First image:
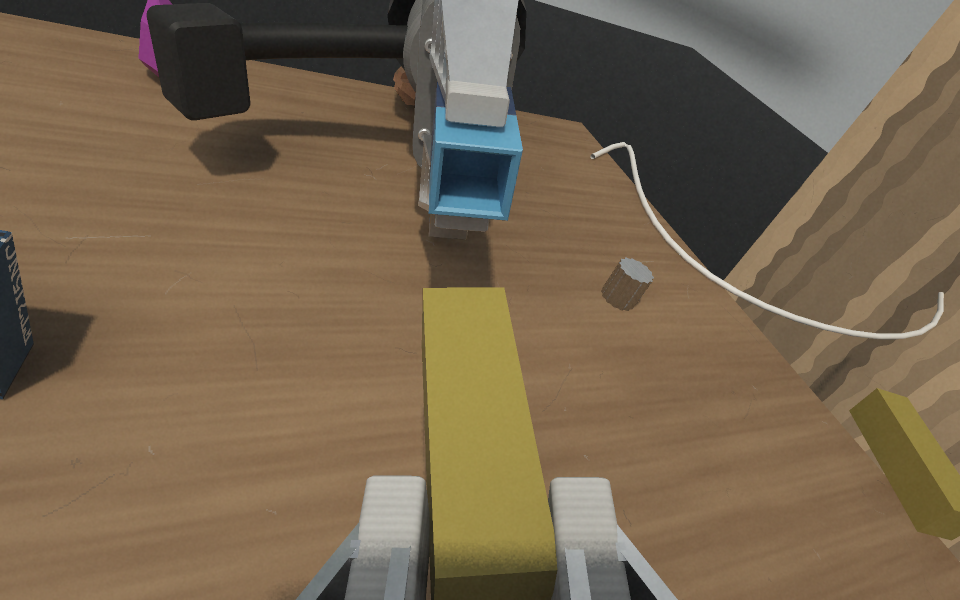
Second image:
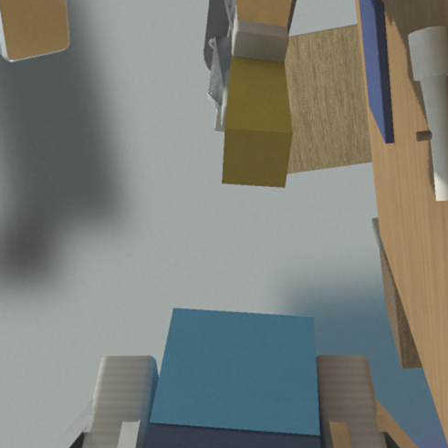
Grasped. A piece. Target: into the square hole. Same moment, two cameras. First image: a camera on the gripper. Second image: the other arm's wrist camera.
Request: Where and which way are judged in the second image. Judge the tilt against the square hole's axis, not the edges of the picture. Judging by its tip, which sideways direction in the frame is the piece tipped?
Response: Right
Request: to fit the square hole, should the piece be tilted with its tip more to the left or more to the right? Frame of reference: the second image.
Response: left
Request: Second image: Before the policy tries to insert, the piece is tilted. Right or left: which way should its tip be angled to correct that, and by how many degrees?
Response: Left, 3 degrees
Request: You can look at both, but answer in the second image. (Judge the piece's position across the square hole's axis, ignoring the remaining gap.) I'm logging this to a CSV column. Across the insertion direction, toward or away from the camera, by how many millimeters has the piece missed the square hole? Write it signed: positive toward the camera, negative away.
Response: 4.9
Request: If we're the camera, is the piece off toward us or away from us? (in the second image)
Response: toward us
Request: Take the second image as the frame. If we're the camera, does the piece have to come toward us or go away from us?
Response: away from us
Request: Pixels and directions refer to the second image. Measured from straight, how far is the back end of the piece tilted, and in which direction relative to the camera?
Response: 3°, away from the camera
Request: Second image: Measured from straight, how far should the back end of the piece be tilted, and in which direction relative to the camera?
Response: 3°, toward the camera
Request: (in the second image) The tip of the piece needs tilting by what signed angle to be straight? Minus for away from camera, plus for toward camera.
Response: -3°
